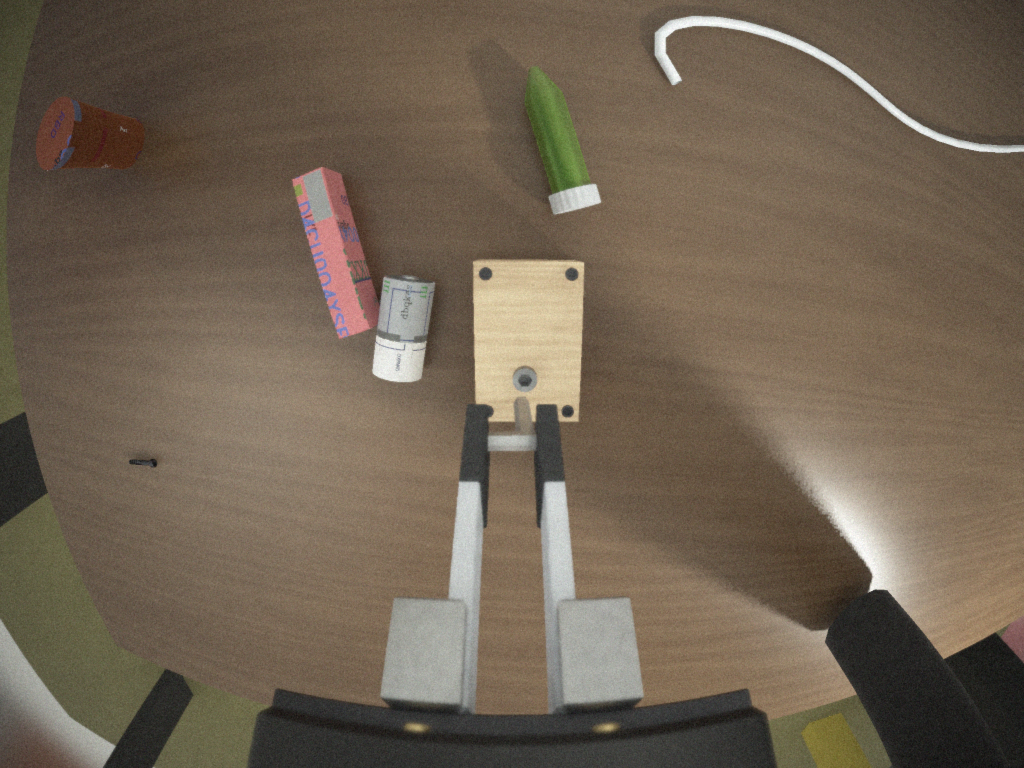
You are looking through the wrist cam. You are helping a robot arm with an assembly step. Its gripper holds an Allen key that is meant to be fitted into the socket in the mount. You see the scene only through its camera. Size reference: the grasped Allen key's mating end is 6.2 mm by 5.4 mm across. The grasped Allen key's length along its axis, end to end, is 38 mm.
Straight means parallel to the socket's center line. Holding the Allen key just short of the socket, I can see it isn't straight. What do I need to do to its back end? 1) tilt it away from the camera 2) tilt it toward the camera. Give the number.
2
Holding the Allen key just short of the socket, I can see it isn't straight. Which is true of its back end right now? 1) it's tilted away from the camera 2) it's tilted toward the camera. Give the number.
1
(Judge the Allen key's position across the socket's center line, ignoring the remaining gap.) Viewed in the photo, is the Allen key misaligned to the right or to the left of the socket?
Left
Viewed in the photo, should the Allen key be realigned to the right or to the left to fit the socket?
Right
